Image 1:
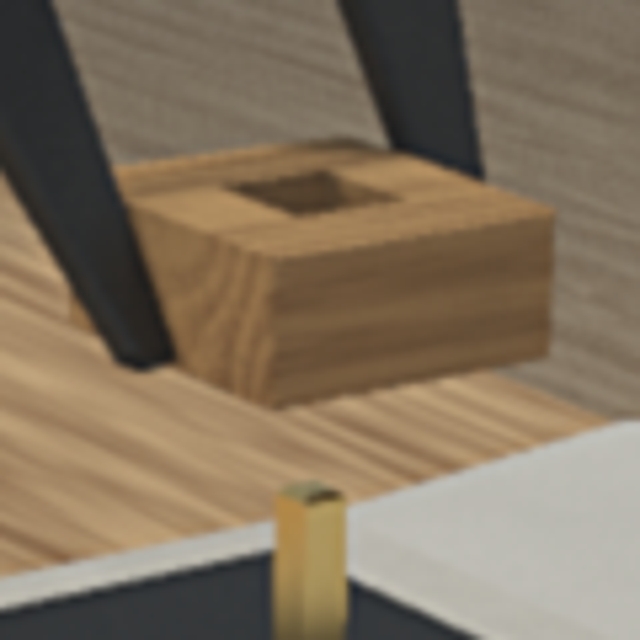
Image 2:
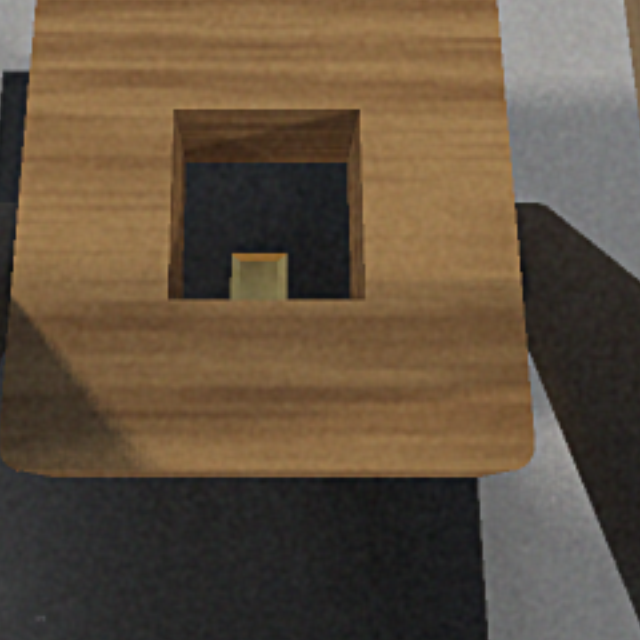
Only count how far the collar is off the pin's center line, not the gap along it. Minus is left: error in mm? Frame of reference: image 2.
1.0 mm
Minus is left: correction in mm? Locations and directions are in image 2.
-1.0 mm
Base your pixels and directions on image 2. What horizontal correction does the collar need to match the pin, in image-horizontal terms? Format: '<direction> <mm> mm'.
left 1.0 mm
